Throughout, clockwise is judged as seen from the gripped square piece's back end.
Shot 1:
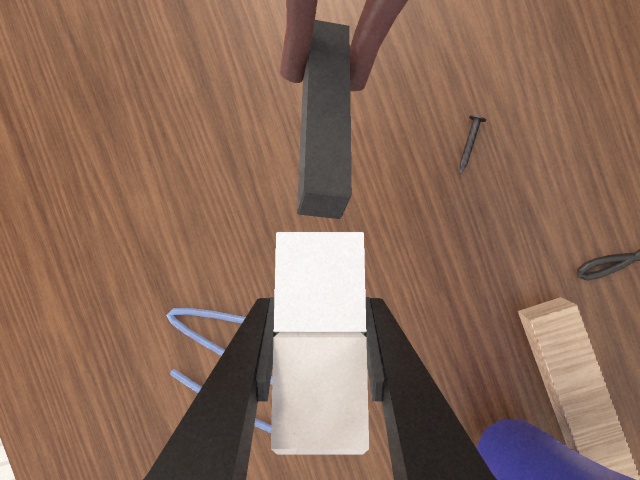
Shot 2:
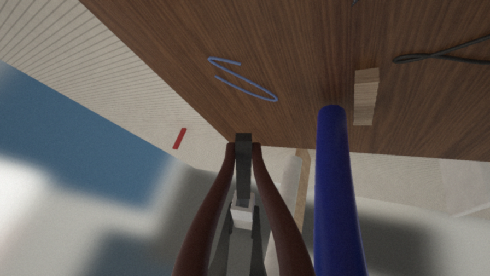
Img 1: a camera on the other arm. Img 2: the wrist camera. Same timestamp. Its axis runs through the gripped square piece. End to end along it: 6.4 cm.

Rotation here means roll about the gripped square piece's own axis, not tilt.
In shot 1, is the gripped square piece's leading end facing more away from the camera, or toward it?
Toward
